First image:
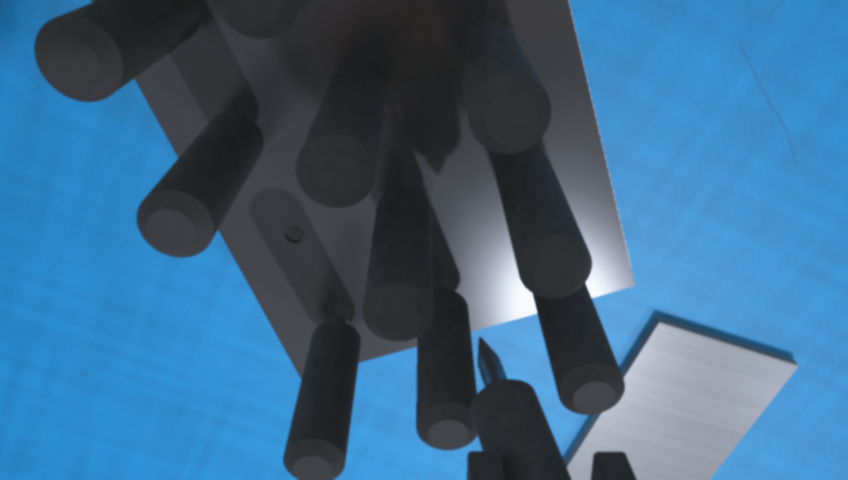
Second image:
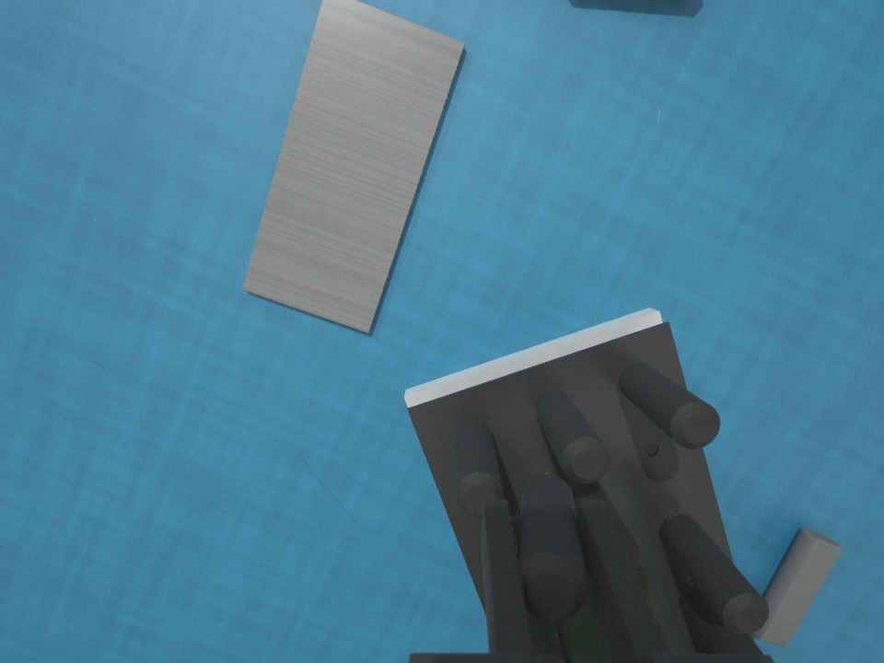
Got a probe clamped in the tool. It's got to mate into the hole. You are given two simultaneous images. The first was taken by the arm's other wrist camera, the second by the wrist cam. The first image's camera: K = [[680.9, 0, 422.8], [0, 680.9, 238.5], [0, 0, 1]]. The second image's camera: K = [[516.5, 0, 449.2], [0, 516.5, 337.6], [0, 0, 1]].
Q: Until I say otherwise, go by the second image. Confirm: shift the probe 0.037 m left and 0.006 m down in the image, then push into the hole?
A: No. That move goes the wrong way. Tilt the probe's tail end 10 degrees right and 6 degrees down in the image, pivoting on its tip. Shift the probe 0.037 m right and 0.006 m down in the image. Then slide it straight in.
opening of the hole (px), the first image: (294, 234)
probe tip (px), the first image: (480, 338)
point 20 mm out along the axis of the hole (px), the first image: (276, 285)
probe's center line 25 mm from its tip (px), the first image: (520, 452)
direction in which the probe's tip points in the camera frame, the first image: [-0.17, -0.56, 0.81]
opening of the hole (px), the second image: (651, 449)
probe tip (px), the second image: (546, 473)
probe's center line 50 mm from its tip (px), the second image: (550, 588)
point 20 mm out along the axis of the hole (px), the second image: (681, 480)
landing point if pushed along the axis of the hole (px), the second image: (529, 431)
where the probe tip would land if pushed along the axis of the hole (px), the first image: (470, 258)
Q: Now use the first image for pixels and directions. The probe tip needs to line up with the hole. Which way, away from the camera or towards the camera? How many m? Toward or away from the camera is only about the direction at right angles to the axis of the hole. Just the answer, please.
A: towards, 0.001 m
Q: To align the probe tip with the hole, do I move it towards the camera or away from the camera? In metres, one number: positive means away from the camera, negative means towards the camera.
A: -0.001
